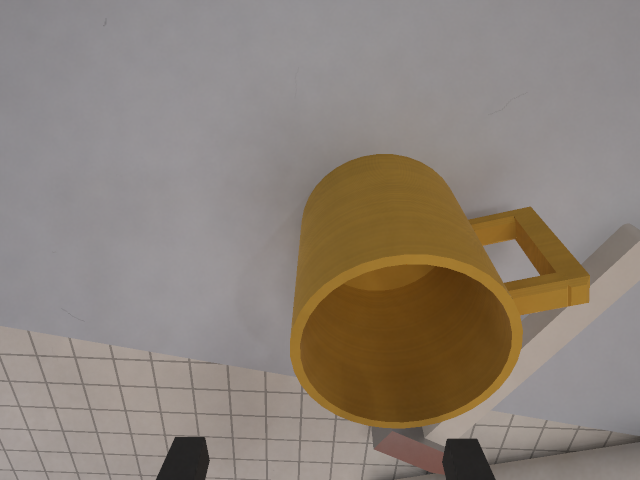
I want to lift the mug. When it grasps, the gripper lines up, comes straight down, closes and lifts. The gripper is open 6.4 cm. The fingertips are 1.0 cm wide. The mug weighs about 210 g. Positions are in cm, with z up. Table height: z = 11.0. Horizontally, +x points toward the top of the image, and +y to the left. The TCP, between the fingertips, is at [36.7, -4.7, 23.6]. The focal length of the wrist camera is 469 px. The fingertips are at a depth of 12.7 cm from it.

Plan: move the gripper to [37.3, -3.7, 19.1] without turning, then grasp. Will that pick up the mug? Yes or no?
Yes

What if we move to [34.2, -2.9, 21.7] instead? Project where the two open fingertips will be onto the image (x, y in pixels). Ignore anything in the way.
[172, 445] and [365, 446]

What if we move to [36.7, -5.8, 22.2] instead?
[254, 409] and [471, 410]

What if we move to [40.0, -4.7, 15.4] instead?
[243, 208] and [409, 208]

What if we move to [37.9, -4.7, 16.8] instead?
[242, 271] and [409, 272]

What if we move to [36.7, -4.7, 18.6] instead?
[237, 328] and [414, 328]

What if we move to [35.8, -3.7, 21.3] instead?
[194, 404] and [392, 406]

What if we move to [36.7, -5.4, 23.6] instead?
[231, 449] and [468, 451]
